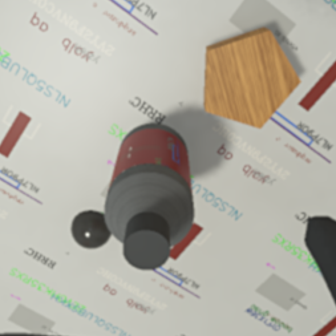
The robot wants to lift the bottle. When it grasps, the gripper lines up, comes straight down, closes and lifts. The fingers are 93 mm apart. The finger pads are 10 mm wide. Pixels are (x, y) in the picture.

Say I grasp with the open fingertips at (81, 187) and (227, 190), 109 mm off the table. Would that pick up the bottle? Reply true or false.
false
